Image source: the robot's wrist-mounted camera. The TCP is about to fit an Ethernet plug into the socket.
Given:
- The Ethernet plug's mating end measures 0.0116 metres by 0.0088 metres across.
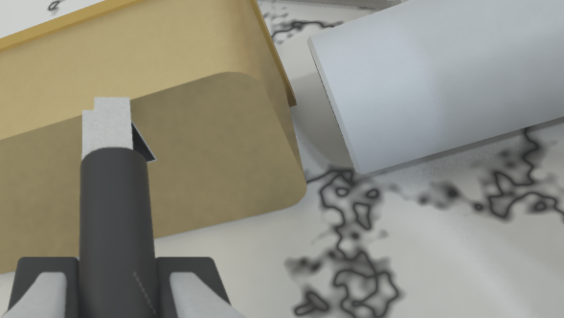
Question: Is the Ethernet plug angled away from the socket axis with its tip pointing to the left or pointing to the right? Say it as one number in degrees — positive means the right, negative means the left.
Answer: -3

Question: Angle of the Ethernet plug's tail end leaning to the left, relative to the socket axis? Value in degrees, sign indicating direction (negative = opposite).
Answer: -3

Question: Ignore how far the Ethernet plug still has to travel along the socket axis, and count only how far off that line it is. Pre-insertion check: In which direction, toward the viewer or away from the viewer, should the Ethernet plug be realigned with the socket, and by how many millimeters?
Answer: Away from the viewer, 8.2 mm

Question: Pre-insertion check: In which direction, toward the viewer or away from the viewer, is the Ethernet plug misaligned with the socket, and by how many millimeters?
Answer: Toward the viewer, 8.2 mm
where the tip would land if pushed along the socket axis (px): [111, 116]
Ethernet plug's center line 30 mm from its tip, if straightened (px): [104, 253]
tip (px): [111, 118]
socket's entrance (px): [128, 145]

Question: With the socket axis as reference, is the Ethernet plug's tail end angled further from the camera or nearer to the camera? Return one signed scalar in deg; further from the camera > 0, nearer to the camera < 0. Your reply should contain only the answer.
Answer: -1

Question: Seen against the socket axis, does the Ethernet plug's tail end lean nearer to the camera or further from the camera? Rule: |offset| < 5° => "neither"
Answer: neither

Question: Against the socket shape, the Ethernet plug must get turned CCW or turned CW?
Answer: CCW
